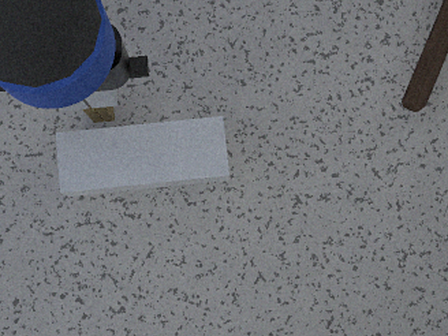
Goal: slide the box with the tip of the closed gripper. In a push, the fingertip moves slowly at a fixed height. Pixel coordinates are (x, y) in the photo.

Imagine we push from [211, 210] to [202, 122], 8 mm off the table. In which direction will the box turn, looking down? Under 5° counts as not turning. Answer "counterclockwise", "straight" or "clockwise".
counterclockwise
